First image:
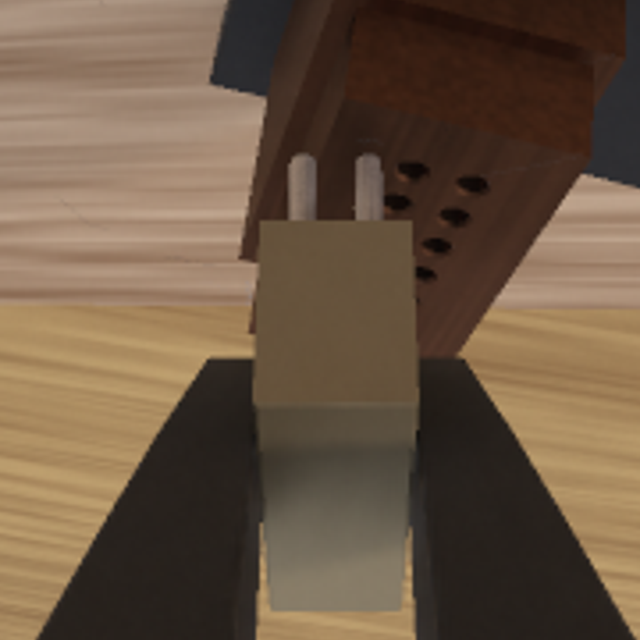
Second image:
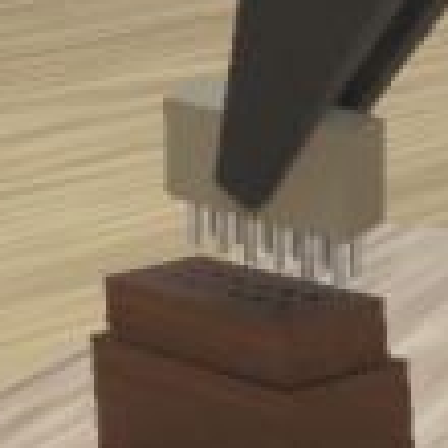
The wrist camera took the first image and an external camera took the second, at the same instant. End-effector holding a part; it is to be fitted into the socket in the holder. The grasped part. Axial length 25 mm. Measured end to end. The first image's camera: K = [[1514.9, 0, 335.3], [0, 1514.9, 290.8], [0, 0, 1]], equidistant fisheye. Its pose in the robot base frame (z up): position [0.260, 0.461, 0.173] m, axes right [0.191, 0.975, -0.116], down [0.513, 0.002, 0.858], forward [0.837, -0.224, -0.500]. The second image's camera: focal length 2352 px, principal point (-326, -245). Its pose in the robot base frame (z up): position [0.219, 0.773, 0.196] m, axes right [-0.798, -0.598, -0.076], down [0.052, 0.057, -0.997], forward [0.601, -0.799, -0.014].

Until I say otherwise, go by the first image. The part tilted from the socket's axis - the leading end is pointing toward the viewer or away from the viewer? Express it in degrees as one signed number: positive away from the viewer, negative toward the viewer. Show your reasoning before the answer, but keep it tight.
If it were straight, the part would be seen about 59° from end-on
It's seen about 51° from end-on
Its tail end leans 59 - 51 = 8° toward the viewer, so its leading end points away from the viewer
So: 8
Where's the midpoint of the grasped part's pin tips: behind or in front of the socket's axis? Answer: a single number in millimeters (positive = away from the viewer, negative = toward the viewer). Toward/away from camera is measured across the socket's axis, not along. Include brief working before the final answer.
The first image: leading end at (335, 265), socket at (400, 255)
The second image: leading end at (274, 259), socket at (238, 286)
Let g be the gap along the axis, d the offset away from the first image's camera, and s the offset to the right in the first image
s ≈ -5.5 mm
In the first image it looks 1.4 mm out along the axis: 0.85 g + 0.52 d + 0.01 s = 1.4
In the second image it looks 5.6 mm across the axis (right is positive): -0.79 d - 0.62 s = 5.6
Solving: g = 3.4 mm, d = -2.8 mm
So: -2.8
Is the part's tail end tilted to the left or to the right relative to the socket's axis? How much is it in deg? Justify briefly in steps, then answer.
Leading end at (335, 265)
20 mm back along its center line: (335, 466)
If it were straight, that would be at (306, 481)
The difference has a component of 27.9 px to the right
At about 12.83 px/mm, that's 27.9 / 12.83 = 2.2 mm
Its tail end leans asin(2.2 / 20) = 6° that way, so its leading end points to the left
So: 6 deg right
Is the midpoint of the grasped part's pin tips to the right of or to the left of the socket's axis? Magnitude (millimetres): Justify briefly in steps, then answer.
Leading end at (335, 265), socket at (400, 255)
Gap along the axis ≈ 3.5 mm
Pushed straight in, it lands at (340, 231)
Its miss has a component of 62.7 px to the left
Scale that way ≈ 11.5 px/mm
Offset = 62.7 / 11.5 = 5.5 mm
So: 5.5 mm left
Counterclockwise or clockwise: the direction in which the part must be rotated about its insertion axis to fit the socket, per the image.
clockwise
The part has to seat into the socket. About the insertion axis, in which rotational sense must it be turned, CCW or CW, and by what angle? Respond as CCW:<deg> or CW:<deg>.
CW:14
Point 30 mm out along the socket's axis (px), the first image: (363, 578)
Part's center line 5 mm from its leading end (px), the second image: (273, 228)
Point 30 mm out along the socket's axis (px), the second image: (224, 92)
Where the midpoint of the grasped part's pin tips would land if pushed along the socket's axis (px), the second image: (275, 281)
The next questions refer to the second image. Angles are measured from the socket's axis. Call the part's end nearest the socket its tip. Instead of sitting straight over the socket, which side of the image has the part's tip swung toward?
Left
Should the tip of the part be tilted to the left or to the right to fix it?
The tip should be tilted to the right.
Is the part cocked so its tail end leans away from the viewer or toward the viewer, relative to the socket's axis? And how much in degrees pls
10 deg toward
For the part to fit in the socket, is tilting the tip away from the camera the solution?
No
